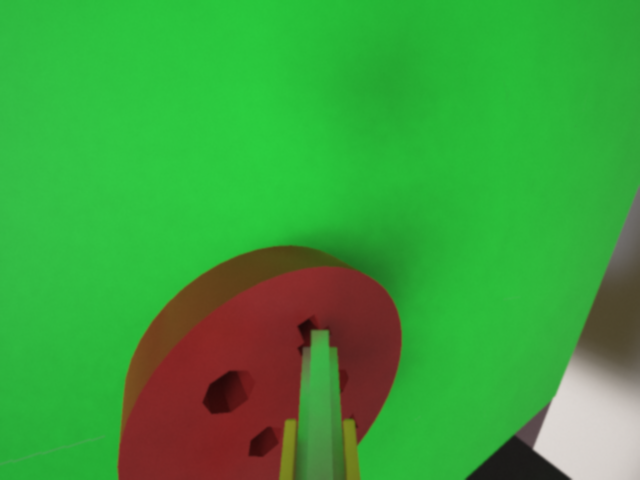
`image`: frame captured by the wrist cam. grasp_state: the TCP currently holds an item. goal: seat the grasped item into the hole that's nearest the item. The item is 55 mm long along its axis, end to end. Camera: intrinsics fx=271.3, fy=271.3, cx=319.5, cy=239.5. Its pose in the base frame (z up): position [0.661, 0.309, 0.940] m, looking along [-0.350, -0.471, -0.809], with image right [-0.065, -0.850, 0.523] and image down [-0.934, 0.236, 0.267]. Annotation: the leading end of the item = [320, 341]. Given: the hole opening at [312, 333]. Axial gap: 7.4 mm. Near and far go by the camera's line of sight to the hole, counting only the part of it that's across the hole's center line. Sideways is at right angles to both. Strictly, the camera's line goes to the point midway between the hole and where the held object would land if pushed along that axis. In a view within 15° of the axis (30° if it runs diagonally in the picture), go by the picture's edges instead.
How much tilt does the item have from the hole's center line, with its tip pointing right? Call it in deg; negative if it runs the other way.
33
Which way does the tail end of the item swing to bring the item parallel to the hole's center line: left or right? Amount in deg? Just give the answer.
Right, 33°
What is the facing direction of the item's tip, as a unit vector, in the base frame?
[0.18, -0.53, -0.83]
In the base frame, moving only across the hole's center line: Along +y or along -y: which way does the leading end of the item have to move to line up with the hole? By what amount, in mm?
0 mm
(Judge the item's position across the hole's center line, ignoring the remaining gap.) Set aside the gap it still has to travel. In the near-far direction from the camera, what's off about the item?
It's too near the camera.
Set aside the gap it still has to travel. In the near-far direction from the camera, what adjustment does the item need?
Move it farther from the camera.
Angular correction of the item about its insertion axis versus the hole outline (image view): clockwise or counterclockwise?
counterclockwise
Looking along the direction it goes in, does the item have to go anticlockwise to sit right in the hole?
Yes
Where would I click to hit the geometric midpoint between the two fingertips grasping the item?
[319, 425]
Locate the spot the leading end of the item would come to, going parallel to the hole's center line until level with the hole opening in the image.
[311, 331]
